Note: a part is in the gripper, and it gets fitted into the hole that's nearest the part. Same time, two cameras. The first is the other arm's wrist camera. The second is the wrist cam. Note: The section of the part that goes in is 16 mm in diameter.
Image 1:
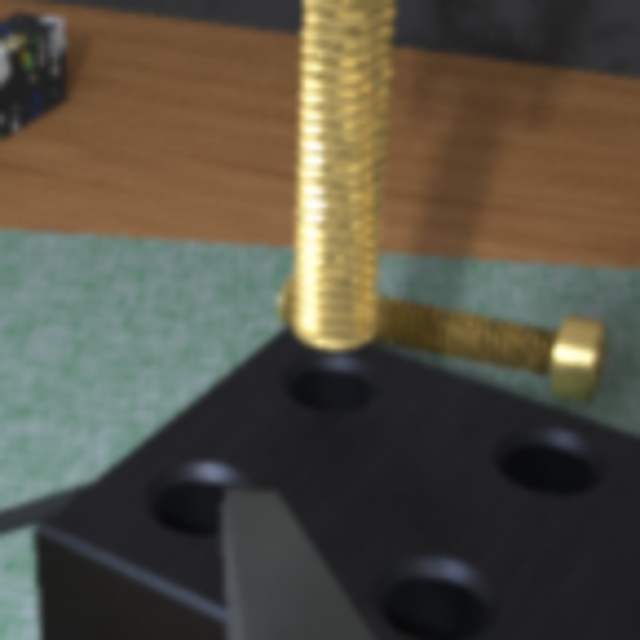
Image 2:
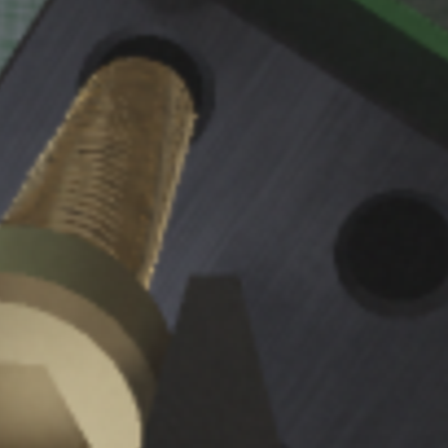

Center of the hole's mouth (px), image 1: [331, 382]
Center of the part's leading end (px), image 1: [333, 329]
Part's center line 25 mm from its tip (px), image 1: [339, 212]
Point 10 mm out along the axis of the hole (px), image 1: [333, 338]
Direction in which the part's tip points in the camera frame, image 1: [0.01, 0.89, 0.46]
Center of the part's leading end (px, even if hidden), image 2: [137, 111]
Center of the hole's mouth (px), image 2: [146, 92]
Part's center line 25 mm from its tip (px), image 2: [115, 162]
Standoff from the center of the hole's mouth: 12 mm
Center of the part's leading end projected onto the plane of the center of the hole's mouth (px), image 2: [145, 91]
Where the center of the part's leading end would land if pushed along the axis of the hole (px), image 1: [331, 381]
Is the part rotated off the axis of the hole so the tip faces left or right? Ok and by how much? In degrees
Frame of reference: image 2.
0°
